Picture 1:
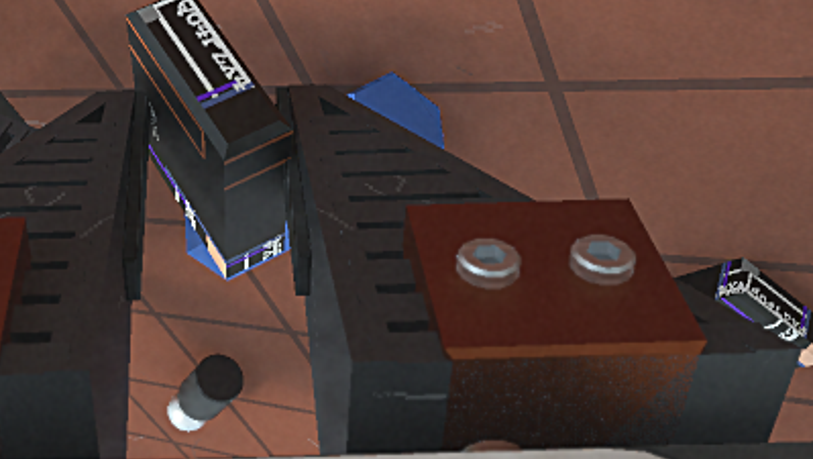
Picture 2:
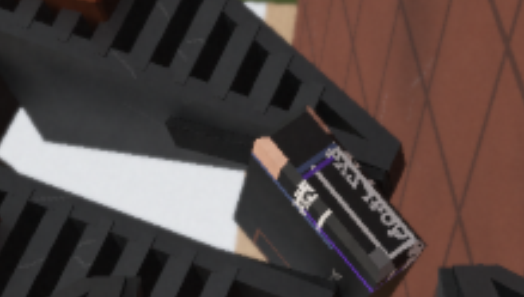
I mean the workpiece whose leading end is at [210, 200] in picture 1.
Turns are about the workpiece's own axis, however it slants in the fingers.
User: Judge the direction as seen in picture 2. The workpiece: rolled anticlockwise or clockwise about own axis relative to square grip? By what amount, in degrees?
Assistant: 27.1° clockwise
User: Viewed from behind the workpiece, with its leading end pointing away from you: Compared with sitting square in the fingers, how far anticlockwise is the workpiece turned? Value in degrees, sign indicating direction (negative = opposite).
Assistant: 27.1
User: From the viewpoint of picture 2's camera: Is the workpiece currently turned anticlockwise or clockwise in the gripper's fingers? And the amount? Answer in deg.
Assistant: 27.1° clockwise
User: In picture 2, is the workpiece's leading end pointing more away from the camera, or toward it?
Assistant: Toward
